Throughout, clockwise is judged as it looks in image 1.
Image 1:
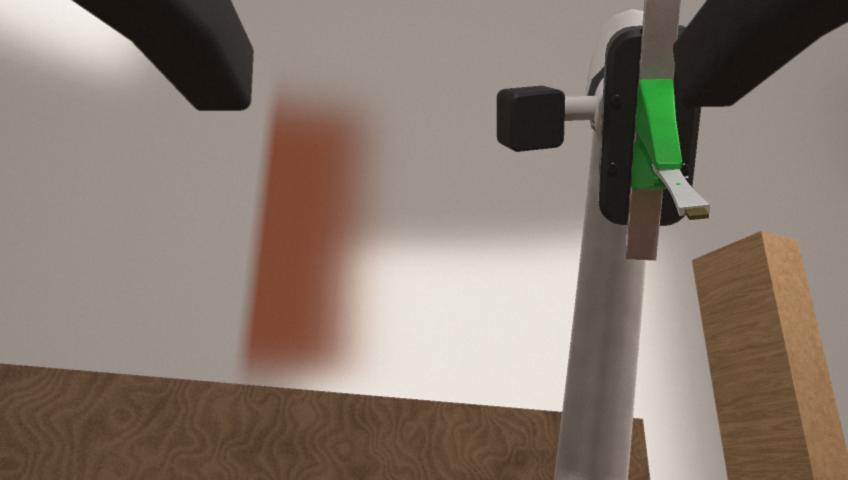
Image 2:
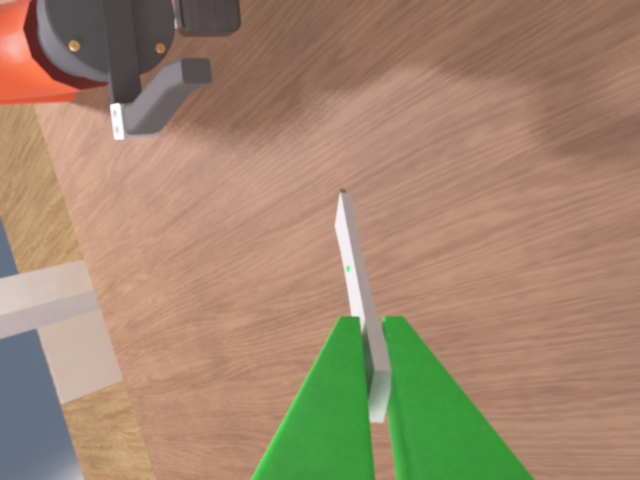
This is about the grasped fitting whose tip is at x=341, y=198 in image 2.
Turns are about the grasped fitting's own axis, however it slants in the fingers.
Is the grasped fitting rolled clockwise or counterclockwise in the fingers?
counterclockwise

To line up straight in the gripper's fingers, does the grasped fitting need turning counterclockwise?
no

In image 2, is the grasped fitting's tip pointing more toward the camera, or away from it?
away
